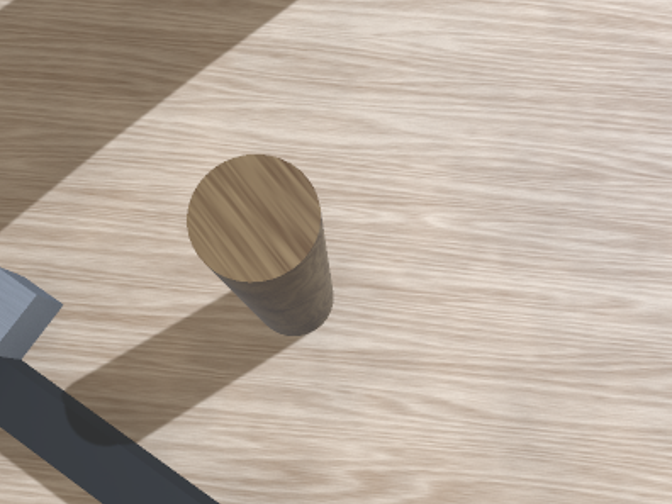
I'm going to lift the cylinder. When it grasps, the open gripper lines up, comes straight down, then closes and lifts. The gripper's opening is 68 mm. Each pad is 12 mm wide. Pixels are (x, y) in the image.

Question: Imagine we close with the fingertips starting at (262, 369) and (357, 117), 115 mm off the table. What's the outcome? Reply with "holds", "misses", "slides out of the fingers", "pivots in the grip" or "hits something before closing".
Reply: misses
